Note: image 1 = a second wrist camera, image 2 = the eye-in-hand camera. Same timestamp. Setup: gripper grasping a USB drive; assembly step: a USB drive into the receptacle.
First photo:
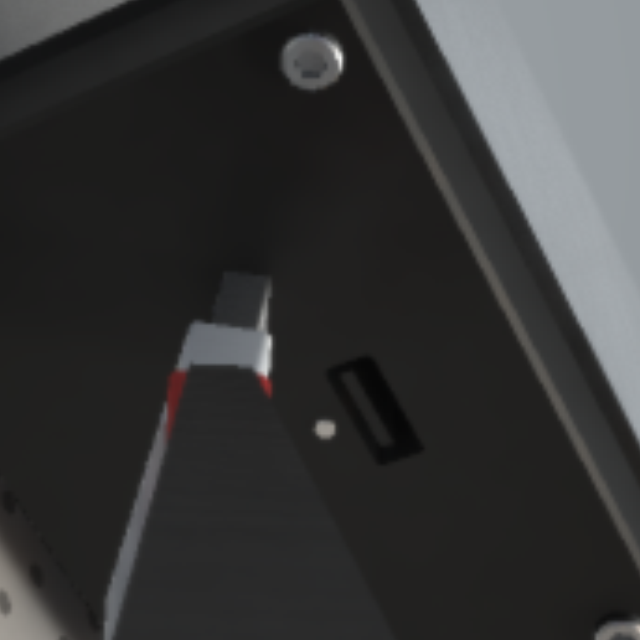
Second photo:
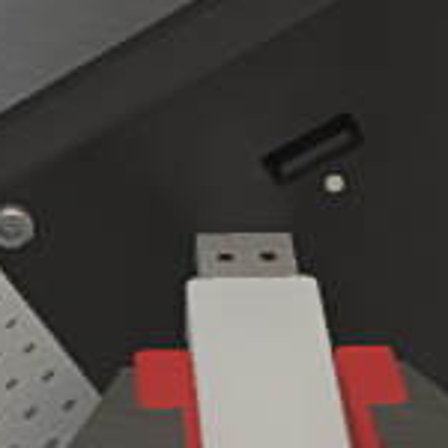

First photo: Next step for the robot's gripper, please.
Turn the USB drive 31° counterclockwise, as seen from its back end. Shift the USB drive 13.9 mm right and 8.1 mm away from the camera. Then guide it straight in.
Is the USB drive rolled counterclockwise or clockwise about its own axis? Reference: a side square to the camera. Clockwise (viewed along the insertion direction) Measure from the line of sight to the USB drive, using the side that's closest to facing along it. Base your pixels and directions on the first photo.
counterclockwise
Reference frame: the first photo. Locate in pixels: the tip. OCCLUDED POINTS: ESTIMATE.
x=243, y=324
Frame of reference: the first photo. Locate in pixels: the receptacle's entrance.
x=374, y=411
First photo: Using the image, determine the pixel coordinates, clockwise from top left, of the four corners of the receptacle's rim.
x=322, y=370, x=370, y=353, x=426, y=451, x=378, y=466
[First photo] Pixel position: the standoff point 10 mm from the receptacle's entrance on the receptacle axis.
x=370, y=474
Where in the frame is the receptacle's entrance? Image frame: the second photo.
x=313, y=150
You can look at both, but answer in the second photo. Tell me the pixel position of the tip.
x=243, y=247
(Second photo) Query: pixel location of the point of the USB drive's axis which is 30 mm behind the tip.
x=263, y=395
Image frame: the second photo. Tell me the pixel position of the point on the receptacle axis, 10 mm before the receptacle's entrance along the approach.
x=323, y=190
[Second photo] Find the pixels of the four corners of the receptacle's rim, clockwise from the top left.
x=257, y=159, x=348, y=109, x=368, y=141, x=279, y=190
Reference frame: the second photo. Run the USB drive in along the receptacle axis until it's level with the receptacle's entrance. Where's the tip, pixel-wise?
x=242, y=246
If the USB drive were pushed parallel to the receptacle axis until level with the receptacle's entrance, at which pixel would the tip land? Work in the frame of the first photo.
x=244, y=322
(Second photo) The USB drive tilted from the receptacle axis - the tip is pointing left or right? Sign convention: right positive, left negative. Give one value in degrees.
1
